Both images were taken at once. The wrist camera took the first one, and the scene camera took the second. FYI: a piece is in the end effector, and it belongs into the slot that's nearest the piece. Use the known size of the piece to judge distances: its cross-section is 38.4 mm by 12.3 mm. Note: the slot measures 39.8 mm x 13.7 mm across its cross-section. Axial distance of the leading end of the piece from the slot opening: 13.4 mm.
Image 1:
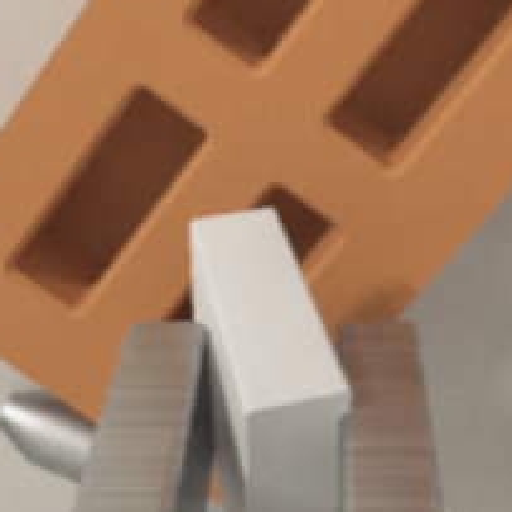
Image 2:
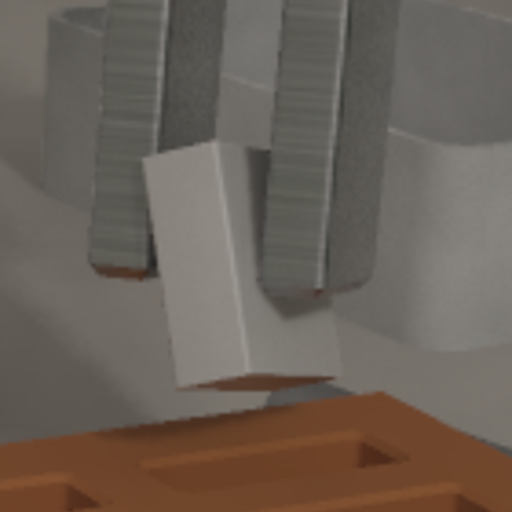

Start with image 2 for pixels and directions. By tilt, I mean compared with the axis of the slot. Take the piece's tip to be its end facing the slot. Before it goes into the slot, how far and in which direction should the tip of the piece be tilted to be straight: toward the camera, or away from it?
22° away from the camera
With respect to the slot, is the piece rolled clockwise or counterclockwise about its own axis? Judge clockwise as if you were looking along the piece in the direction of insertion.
counterclockwise
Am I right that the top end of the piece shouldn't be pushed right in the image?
No
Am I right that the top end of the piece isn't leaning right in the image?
Yes
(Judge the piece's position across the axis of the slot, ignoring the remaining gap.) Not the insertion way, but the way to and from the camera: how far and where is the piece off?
3 mm too close to the camera
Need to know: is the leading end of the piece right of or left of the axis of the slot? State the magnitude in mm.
left, 3 mm
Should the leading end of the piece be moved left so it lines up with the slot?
no
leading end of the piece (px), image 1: (234,314)
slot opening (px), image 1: (238,298)
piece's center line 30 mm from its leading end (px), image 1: (285,478)
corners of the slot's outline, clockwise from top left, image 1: (275,185), (343,234), (203,402), (138,358)
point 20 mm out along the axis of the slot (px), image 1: (220,361)
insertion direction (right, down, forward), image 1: [0.04, -0.28, 0.96]
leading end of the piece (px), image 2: (261,383)
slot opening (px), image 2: (273,460)
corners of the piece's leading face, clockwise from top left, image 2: (173,389), (250,374), (345,377), (271,392)
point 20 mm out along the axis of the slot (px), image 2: (282,335)
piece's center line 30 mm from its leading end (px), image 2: (232,187)
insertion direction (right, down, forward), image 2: [-0.01, 0.91, 0.42]
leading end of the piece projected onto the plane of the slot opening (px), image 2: (255,467)
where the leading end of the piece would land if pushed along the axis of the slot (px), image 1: (245,275)
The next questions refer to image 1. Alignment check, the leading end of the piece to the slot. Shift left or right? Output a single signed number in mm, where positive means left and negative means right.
0
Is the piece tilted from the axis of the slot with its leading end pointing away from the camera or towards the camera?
towards
